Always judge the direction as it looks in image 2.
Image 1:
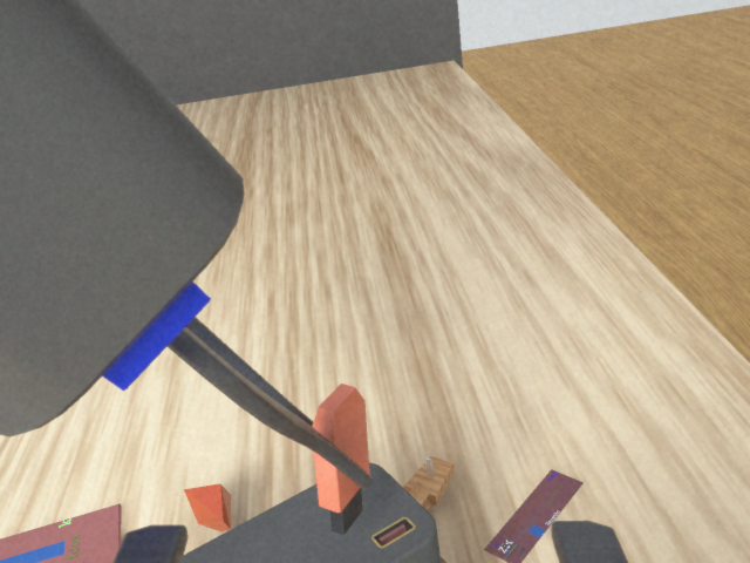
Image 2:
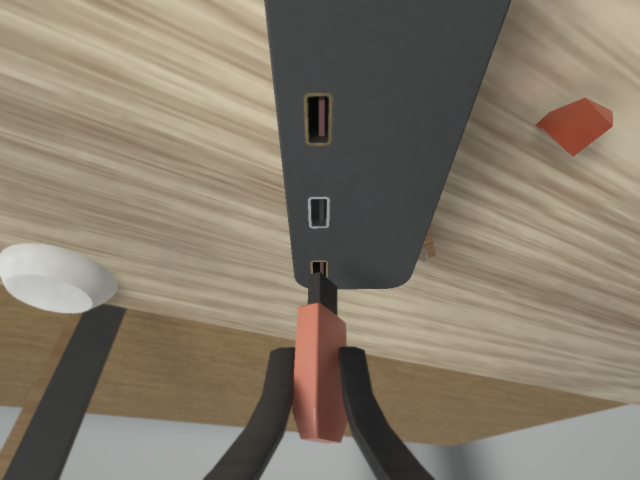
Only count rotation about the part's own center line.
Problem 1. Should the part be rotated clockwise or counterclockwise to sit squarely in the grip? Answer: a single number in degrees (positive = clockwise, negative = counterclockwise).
+29
